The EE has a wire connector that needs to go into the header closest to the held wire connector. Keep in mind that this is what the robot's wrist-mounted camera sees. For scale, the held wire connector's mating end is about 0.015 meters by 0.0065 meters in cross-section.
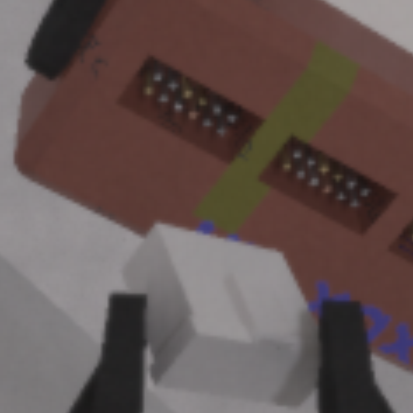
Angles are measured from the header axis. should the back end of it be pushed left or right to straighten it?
left

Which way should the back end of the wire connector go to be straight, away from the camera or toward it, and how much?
Toward the camera, 12.6 degrees.

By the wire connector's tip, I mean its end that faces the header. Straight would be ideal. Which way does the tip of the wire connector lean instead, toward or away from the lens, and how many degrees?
Toward the lens, 12.6°

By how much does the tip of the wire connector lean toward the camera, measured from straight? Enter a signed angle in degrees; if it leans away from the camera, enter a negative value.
12.6°

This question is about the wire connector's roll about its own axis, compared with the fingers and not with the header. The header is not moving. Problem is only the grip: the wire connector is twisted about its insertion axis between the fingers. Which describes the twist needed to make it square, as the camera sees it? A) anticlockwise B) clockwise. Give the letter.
A

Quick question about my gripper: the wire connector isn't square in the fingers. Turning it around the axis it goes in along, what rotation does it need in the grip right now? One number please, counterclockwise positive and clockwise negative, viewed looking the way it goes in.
31.9°

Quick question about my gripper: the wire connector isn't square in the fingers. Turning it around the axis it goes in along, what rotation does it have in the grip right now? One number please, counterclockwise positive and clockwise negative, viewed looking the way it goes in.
-31.9°
